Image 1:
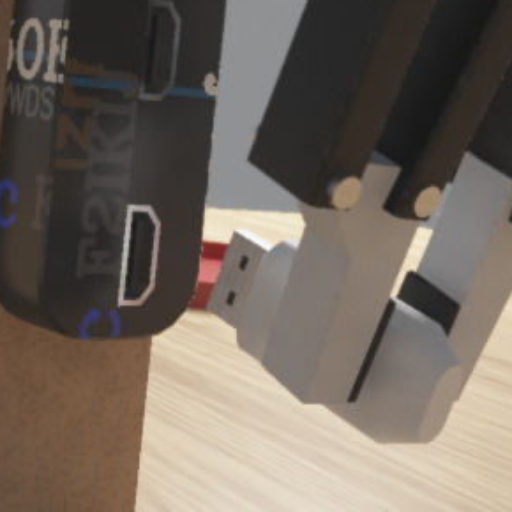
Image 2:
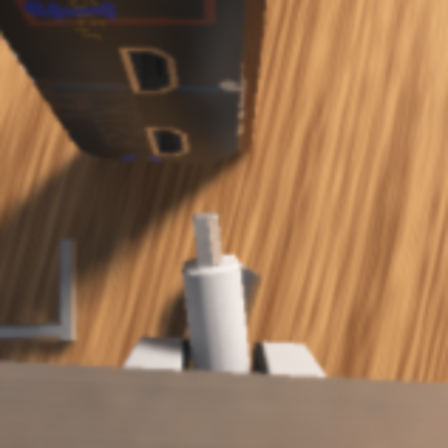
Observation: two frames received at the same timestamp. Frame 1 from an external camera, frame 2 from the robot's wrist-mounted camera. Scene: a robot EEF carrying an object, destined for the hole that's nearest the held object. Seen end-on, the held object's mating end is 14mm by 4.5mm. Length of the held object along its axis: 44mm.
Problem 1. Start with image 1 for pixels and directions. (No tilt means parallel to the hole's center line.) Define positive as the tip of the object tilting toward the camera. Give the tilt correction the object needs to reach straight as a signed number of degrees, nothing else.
-11.9
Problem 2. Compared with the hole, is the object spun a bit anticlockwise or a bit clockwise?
clockwise
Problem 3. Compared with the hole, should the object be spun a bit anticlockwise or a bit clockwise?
anticlockwise
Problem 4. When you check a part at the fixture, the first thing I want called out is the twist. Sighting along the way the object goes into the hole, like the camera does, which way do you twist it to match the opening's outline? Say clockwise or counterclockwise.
counterclockwise
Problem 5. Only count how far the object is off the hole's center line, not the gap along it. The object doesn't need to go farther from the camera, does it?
No, it doesn't.
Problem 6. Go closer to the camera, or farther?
Closer.
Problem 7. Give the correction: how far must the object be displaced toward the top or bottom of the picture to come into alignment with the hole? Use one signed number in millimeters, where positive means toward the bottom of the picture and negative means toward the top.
+1 mm
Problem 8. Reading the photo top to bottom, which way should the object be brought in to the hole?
Toward the bottom
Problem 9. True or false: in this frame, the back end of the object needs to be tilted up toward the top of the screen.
True
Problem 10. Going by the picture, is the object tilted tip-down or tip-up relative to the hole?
tip-up
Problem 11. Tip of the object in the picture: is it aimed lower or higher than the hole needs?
higher
